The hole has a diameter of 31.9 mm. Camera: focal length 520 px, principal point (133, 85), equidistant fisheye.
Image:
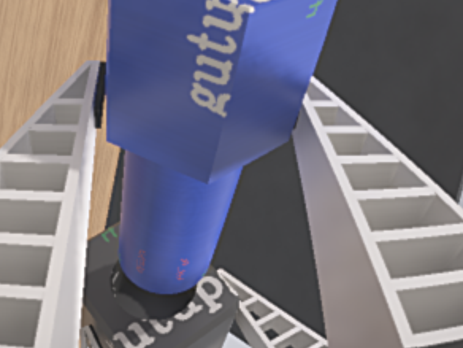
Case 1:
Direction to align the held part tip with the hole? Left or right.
left
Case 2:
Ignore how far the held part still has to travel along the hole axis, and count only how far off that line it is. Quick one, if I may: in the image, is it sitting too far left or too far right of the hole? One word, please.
right
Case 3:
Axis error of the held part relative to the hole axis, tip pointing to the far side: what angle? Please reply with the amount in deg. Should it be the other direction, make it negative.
-1
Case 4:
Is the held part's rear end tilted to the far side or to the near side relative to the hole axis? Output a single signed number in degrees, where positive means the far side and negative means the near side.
1
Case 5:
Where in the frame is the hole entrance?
(153, 280)
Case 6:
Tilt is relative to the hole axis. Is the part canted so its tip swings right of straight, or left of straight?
Left
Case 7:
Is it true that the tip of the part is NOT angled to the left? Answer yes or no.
no
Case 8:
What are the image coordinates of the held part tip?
(164, 253)
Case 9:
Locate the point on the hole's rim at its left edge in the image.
(110, 277)
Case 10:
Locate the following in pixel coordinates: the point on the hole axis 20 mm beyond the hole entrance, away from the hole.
(155, 254)
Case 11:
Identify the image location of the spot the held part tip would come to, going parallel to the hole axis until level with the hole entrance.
(162, 281)
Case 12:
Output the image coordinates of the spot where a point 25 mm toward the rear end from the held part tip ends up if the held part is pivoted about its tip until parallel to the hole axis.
(167, 211)
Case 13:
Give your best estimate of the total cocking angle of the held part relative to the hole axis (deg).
4
